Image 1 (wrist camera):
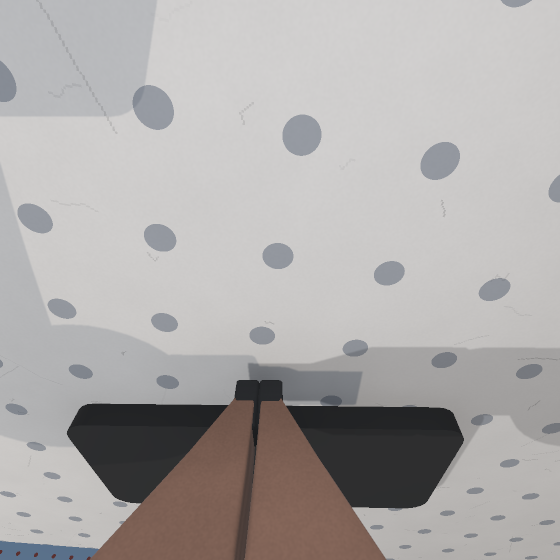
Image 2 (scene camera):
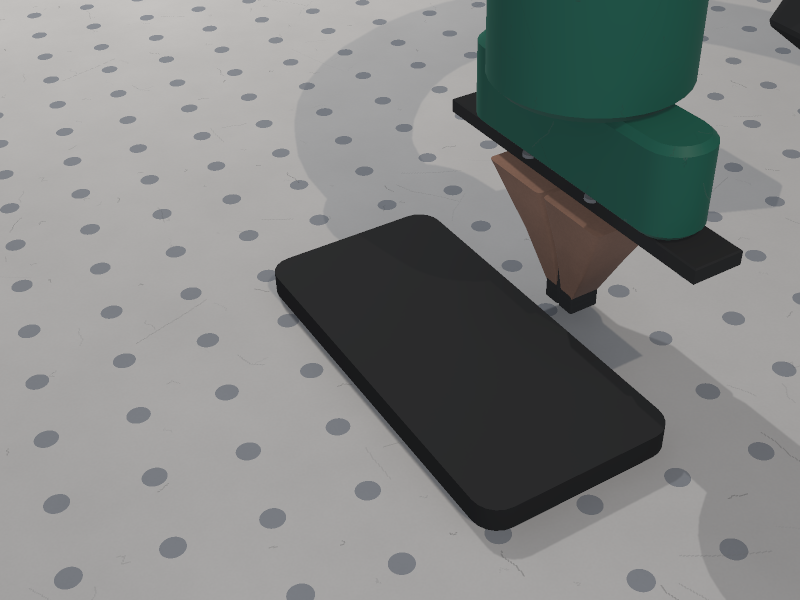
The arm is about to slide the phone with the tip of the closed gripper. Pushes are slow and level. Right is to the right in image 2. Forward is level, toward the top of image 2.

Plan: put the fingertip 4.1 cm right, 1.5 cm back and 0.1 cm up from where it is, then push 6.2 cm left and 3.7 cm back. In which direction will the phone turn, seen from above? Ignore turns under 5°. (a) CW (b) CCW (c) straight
a
